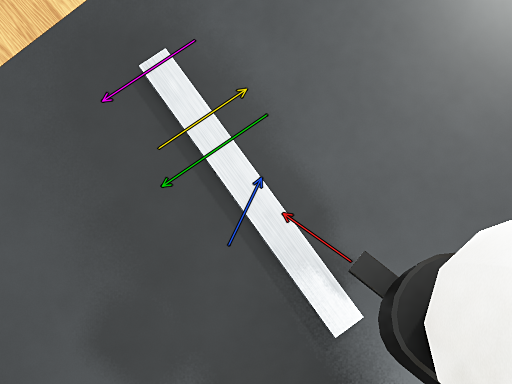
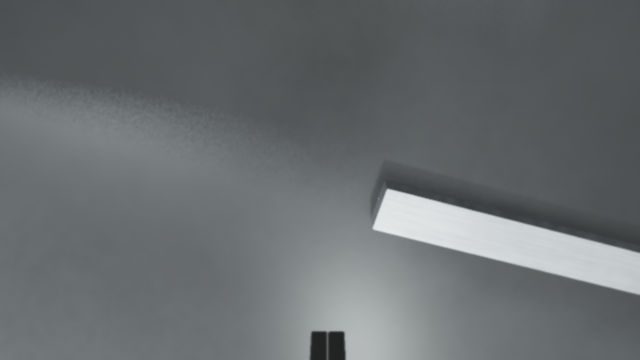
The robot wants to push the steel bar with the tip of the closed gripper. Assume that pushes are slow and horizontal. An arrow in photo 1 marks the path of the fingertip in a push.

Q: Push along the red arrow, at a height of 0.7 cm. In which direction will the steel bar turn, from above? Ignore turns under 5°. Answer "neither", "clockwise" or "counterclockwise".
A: neither
